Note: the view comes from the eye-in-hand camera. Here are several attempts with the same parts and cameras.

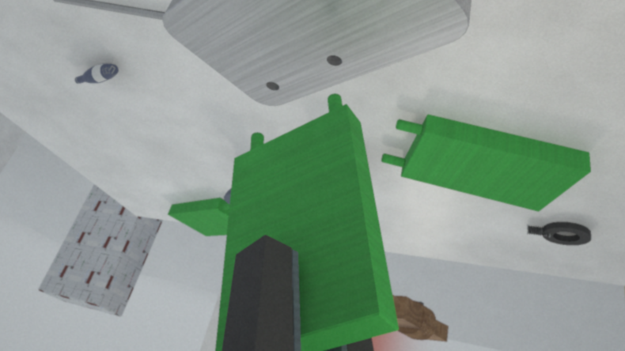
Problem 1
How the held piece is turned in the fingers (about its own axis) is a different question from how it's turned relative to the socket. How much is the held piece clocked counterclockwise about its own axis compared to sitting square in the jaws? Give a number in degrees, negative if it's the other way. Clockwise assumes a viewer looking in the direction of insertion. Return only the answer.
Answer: -15

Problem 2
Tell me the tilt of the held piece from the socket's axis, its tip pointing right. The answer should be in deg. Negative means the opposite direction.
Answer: -13

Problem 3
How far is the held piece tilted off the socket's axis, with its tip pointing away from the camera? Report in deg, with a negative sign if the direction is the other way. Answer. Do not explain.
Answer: 18
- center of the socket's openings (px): x=301, y=74

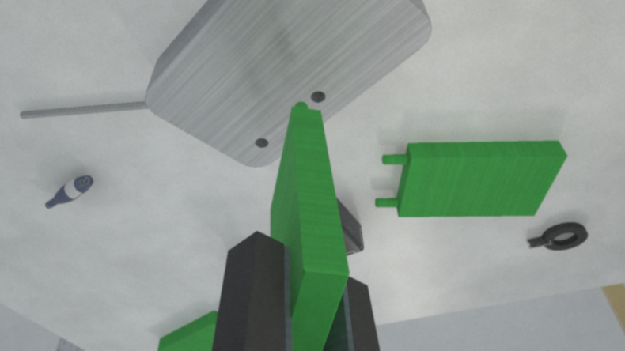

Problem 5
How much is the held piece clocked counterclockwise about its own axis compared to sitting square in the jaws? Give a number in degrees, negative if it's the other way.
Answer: 31

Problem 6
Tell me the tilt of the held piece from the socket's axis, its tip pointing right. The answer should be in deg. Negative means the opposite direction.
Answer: -2

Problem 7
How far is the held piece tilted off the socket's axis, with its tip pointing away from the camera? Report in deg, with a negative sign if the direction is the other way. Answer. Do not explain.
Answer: 12
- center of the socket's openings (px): x=288, y=121
